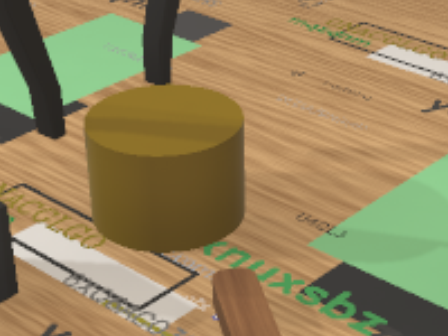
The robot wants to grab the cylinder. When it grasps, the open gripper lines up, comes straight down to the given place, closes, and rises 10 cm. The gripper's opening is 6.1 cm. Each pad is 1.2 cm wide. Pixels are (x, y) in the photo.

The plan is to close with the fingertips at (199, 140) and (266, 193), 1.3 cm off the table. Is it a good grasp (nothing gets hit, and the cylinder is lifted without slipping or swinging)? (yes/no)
no
